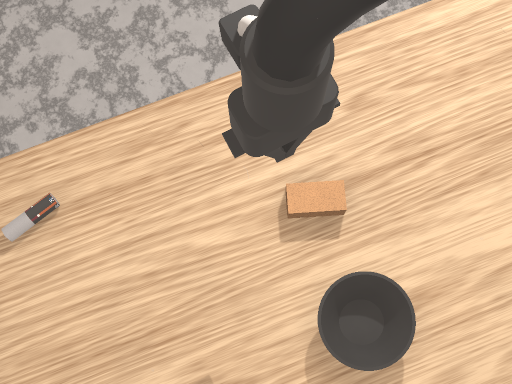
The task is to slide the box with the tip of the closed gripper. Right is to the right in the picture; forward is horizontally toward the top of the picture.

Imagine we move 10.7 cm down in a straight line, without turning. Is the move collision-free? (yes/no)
yes
